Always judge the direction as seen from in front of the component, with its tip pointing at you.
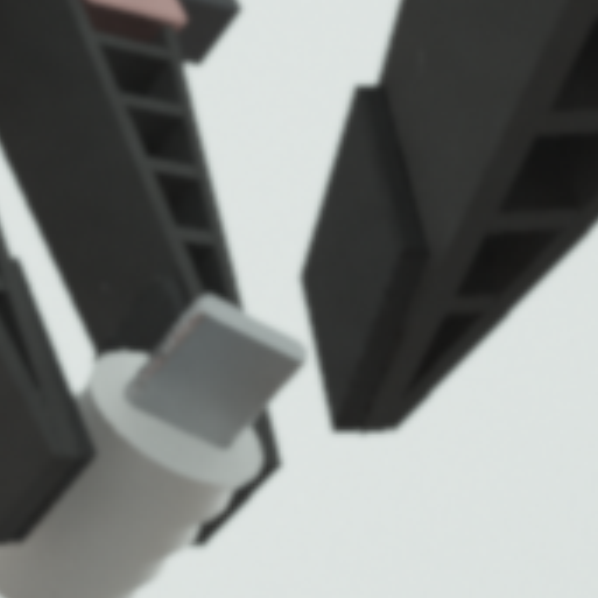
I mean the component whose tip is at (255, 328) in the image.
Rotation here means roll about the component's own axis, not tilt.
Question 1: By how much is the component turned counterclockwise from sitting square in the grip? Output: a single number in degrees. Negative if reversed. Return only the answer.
-27

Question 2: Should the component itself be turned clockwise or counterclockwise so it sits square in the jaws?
Counterclockwise
